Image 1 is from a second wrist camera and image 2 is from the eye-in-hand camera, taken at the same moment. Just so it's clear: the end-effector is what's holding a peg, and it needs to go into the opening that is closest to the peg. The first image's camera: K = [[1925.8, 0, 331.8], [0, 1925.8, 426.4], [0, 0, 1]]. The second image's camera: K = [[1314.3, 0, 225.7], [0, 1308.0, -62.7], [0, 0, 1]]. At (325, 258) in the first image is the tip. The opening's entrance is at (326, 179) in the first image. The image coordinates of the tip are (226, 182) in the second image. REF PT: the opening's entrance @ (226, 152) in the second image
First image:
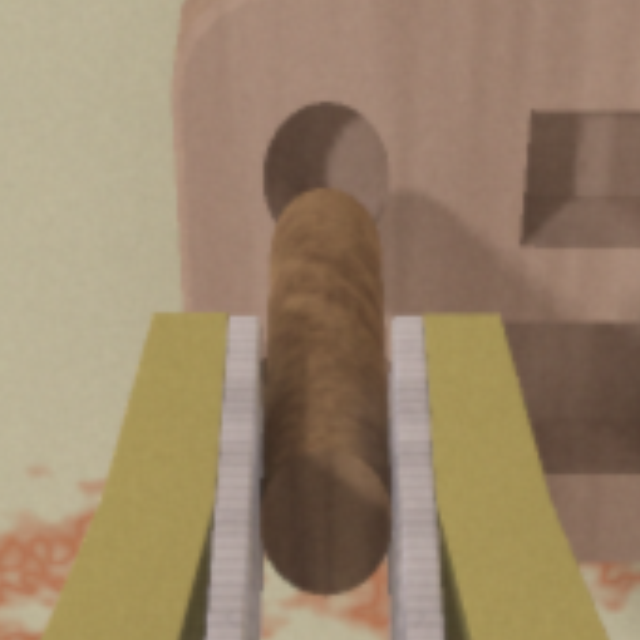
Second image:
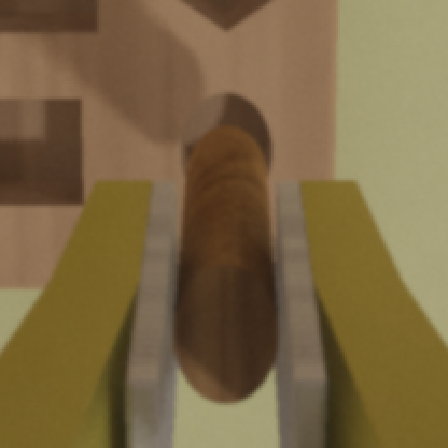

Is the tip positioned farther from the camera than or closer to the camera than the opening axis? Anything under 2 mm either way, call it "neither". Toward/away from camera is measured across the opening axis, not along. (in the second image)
neither

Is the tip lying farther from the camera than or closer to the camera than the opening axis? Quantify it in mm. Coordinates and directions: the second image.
1.0 mm closer

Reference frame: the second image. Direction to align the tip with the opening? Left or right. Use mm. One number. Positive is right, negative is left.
0.0

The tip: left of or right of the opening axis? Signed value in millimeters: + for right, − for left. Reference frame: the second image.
0.0
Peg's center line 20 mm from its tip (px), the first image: (325, 392)
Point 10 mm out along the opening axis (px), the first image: (326, 237)
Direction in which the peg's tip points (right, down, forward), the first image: [0.00, -0.62, 0.78]
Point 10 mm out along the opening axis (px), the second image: (226, 183)
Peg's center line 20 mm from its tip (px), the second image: (226, 256)
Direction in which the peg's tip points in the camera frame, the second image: [0.00, -0.22, 0.98]
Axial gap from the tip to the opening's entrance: 11.9 mm
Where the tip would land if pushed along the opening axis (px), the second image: (226, 146)
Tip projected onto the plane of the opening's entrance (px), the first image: (326, 188)

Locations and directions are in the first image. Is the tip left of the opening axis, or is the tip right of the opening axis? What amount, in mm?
0.0 mm

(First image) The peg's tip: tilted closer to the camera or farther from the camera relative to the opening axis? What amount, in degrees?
0 deg
